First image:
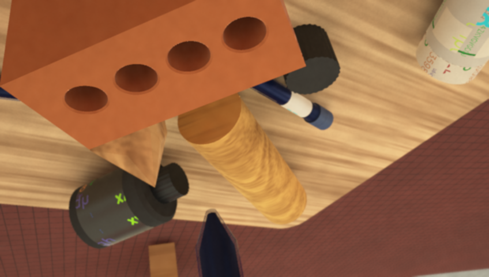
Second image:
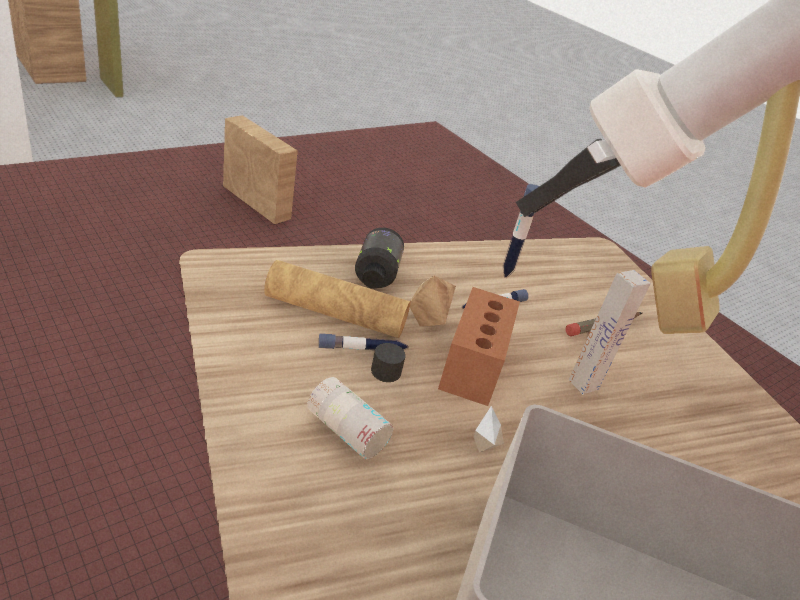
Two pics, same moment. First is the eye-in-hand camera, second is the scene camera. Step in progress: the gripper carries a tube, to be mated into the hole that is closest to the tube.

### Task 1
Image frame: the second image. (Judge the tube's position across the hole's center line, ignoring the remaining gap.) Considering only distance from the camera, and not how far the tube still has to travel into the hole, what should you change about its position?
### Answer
Move it closer to the camera
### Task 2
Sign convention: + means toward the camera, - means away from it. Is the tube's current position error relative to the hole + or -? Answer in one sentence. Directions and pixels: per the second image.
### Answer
The error is -.
